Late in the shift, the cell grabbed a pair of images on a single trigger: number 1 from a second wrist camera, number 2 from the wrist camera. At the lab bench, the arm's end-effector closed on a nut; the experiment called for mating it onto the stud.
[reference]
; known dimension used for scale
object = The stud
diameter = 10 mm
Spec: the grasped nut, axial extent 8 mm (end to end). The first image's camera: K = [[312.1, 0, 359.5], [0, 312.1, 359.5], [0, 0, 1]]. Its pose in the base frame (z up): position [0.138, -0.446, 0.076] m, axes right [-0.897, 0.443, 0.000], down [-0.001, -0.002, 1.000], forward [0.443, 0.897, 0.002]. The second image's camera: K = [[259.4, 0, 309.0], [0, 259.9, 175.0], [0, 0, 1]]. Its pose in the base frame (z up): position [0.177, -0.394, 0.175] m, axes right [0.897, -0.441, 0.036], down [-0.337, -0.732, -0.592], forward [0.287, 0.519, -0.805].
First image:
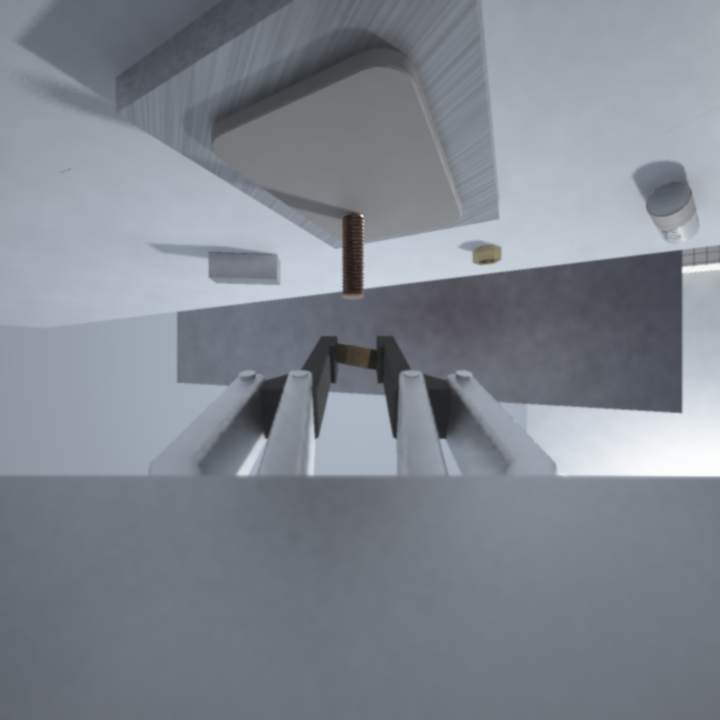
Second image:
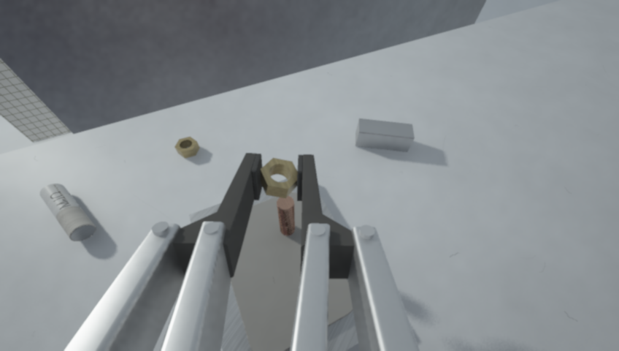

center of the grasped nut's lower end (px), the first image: [358, 346]
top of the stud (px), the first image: [353, 297]
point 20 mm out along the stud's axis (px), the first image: [353, 342]
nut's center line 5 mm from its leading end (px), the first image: [356, 358]
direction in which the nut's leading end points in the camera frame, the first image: [0.19, -0.98, 0.00]
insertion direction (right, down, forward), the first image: [0.00, -1.00, 0.00]
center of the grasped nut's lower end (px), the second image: [278, 183]
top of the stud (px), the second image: [285, 202]
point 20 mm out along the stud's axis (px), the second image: [283, 181]
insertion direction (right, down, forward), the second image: [-0.04, 0.59, 0.81]
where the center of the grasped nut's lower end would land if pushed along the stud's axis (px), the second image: [280, 205]
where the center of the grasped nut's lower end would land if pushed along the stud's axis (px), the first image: [358, 296]
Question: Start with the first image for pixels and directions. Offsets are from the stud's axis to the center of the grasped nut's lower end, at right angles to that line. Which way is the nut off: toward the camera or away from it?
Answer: Toward the camera, 2.1 mm.
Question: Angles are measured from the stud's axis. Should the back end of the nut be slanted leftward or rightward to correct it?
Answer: It should be slanted rightward.
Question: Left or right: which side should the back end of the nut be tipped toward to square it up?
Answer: Right
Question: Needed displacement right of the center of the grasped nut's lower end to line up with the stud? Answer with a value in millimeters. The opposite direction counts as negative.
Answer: -2.5
